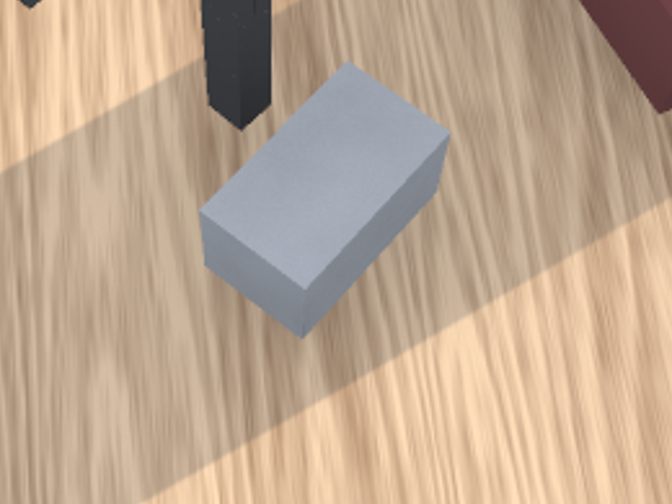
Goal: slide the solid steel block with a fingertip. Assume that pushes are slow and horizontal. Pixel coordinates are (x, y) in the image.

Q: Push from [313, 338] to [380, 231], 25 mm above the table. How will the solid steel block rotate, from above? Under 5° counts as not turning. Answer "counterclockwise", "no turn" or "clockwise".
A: no turn
